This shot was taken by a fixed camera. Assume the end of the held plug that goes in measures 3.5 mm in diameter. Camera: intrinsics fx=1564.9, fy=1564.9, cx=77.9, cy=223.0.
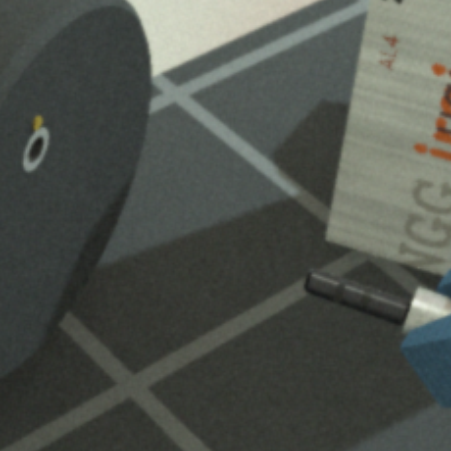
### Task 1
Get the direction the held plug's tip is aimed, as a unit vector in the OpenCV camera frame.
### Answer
[-0.92, -0.33, 0.24]
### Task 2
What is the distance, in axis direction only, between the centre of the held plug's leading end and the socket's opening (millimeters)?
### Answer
42.6
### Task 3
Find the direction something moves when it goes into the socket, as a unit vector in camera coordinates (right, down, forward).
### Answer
[-0.85, -0.37, 0.36]
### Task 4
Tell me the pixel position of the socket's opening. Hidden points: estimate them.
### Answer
(35, 149)
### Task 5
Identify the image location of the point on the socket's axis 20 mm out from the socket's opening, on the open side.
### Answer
(159, 201)
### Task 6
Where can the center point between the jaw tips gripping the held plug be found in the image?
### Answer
(437, 339)
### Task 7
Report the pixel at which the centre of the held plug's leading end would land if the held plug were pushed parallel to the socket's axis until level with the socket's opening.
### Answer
(36, 163)
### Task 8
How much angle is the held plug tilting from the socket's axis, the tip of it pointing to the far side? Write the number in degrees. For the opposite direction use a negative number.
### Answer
-7.6
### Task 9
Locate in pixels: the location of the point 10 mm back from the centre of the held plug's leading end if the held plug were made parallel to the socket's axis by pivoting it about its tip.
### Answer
(376, 308)
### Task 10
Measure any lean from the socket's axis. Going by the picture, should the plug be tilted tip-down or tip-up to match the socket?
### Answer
tip-up
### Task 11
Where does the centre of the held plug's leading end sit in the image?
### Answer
(306, 279)
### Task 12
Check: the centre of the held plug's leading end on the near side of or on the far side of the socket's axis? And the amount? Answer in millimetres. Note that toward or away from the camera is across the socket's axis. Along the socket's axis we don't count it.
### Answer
2.0 mm to the far side
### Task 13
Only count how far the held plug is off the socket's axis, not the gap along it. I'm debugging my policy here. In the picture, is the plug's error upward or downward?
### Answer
Downward
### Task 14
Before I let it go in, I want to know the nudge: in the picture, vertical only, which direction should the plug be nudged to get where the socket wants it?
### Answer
Up
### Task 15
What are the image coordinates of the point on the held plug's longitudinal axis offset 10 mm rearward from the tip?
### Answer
(379, 304)
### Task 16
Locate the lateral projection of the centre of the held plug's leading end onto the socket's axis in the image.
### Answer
(309, 265)
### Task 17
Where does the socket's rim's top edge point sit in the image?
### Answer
(41, 135)
